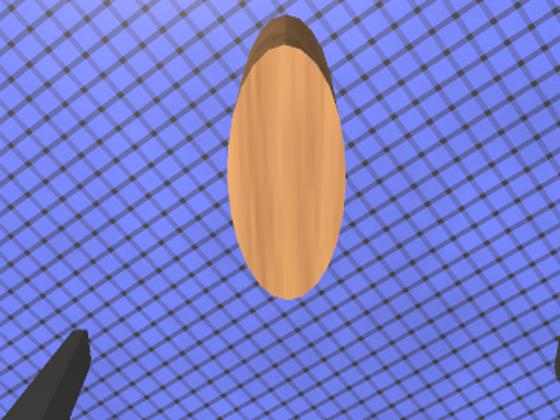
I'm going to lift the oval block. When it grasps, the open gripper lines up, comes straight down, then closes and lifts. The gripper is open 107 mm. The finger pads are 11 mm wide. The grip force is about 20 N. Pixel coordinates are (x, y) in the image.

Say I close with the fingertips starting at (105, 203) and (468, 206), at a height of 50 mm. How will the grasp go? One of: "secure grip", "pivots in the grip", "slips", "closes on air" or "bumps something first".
closes on air
